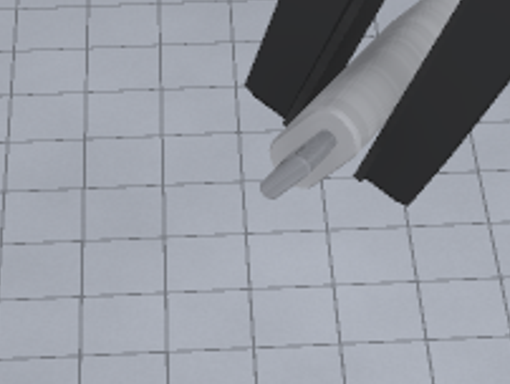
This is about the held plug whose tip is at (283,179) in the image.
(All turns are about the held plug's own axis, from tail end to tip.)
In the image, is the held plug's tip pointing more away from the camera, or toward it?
toward
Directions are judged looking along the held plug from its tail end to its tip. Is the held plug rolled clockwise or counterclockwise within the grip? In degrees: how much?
counterclockwise, 18°
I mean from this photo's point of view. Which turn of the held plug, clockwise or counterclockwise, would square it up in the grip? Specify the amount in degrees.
counterclockwise, 18°
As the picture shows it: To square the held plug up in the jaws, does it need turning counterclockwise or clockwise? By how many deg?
counterclockwise, 18°
